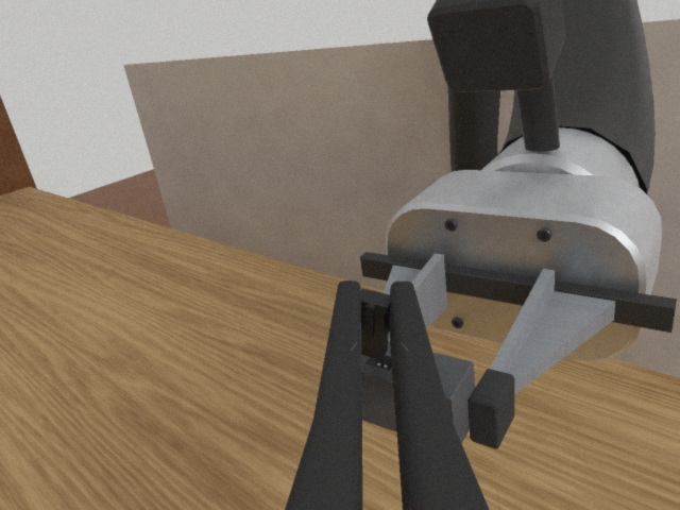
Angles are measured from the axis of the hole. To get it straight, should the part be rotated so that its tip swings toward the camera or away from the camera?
Toward the camera

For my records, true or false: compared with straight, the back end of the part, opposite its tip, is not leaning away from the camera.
True

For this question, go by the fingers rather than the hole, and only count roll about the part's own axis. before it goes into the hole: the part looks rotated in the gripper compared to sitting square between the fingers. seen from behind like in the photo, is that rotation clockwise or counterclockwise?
clockwise

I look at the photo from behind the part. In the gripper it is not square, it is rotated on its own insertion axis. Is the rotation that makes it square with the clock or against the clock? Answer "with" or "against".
against

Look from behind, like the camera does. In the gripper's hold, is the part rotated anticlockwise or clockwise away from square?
It's rotated clockwise by 21.3 degrees.

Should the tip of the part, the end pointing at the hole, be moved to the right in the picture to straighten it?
Yes

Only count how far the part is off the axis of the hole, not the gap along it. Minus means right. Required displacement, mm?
-1.9 mm

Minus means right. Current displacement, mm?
1.9 mm

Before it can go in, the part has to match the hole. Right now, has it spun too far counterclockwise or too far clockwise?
counterclockwise
